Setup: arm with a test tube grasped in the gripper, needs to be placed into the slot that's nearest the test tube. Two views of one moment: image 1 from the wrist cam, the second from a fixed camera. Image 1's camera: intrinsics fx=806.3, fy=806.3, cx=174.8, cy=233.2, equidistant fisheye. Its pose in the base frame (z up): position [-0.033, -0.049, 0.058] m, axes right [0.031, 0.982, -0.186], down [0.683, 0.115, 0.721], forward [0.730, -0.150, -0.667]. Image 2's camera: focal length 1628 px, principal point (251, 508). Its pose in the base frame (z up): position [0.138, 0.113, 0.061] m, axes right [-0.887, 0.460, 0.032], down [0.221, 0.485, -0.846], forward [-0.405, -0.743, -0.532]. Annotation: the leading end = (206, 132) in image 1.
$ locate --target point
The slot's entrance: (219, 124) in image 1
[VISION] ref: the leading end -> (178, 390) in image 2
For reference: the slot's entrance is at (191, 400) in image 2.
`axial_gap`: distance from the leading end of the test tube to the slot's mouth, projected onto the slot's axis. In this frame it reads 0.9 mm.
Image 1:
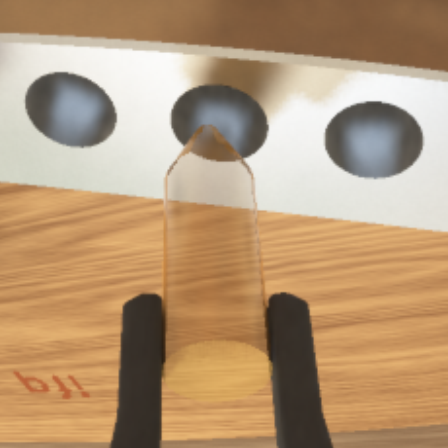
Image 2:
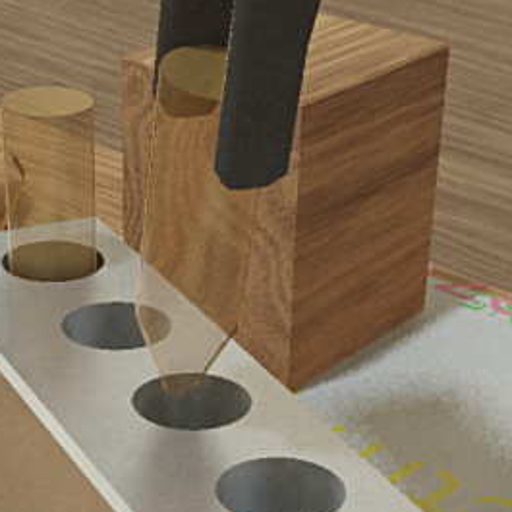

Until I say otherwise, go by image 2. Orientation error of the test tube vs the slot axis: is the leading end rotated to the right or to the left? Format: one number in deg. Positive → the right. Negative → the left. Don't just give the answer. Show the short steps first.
Leading end at (178, 390)
30 mm back along its center line: (202, 200)
If it were straight, that would be at (180, 181)
The difference has a component of 22.3 px to the right
At about 7.94 px/mm, that's 22.3 / 7.94 = 2.8 mm
Its back end leans asin(2.8 / 30) = 5° that way, so its leading end points to the left
=> -5
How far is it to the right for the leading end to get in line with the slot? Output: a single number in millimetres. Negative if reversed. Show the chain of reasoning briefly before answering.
Leading end at (178, 390), slot at (191, 400)
Gap along the axis ≈ 0.9 mm
Pushed straight in, it lands at (178, 396)
Its miss has a component of 13.7 px to the left
Scale that way ≈ 7.31 px/mm
Offset = 13.7 / 7.31 = 1.9 mm
=> 1.9
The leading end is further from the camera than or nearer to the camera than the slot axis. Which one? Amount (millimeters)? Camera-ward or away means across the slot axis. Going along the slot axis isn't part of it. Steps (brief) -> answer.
Image 2: leading end at (178, 390), slot at (191, 400)
Image 1: leading end at (206, 132), slot at (219, 124)
Let g be the gap along the axis, d the offset away from image 2's camera, and s the offset to the right in image 2
s ≈ -1.9 mm
In image 2 it looks 1.4 mm out along the axis: 0.88 g + 0.48 d = 1.4
In image 1 it looks -1.6 mm across the axis (right is positive): -0.96 d + 0.27 s = -1.6
Solving: g = 1.0 mm, d = 1.1 mm
=> Further, 1.1 mm
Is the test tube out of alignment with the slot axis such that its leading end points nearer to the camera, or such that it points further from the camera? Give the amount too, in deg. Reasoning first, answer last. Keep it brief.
If it were straight, the test tube would be seen about 62° from end-on
It's seen about 53° from end-on
Its back end leans 62 - 53 = 9° nearer to the camera, so its leading end points further from the camera
=> Further, 9 degrees
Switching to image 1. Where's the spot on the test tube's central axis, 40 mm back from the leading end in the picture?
(215, 325)
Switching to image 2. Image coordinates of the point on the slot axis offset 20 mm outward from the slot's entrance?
(193, 265)
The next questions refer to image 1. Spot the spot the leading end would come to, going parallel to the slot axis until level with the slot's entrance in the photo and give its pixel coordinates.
(207, 129)
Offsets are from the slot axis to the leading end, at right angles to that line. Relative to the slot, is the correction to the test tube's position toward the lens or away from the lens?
Toward the lens
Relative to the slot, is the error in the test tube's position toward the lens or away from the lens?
Away from the lens
